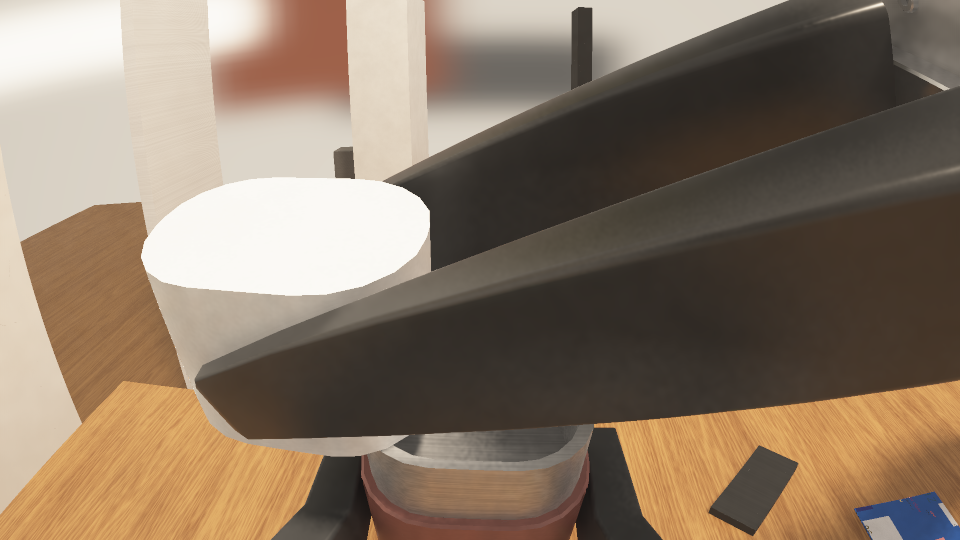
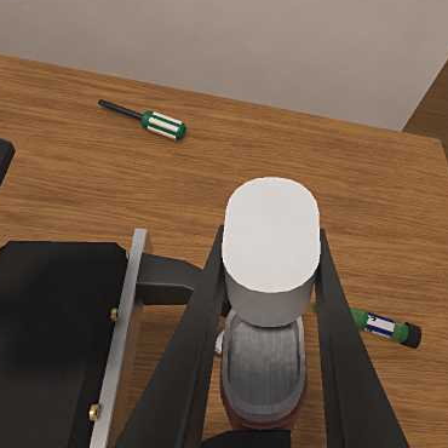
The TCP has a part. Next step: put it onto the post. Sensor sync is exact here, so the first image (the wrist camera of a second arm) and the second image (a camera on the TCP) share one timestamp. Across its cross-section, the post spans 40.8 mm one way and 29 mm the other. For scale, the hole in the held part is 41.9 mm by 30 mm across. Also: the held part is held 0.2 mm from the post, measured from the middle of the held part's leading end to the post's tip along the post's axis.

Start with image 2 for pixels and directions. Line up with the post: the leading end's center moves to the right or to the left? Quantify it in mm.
Left, 1.6 mm
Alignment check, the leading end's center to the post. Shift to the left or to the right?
Left
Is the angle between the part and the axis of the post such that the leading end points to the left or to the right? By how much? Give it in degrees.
0°
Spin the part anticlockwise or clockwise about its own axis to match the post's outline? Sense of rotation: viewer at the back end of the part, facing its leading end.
Anticlockwise
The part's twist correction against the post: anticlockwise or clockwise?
The twist correction is anticlockwise.
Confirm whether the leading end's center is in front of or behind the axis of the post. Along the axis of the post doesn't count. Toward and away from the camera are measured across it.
Behind
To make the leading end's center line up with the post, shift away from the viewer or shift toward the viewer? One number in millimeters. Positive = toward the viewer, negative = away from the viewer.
29.8
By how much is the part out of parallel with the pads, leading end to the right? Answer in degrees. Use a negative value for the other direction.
0
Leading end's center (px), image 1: (314, 381)
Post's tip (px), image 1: (477, 401)
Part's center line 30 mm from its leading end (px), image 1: (283, 240)
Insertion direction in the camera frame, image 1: [-0.03, 0.82, 0.57]
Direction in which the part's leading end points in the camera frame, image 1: [-0.03, 0.82, 0.57]
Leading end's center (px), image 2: (270, 270)
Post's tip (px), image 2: (263, 349)
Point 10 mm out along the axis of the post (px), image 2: (264, 340)
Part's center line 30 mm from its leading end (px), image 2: (271, 233)
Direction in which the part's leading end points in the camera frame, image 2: [-0.04, 0.62, 0.79]
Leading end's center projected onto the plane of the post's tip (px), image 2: (270, 271)
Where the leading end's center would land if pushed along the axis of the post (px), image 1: (314, 381)
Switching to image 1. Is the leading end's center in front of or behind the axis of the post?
Behind
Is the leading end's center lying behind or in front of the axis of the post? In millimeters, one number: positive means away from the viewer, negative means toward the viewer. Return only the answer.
9.1
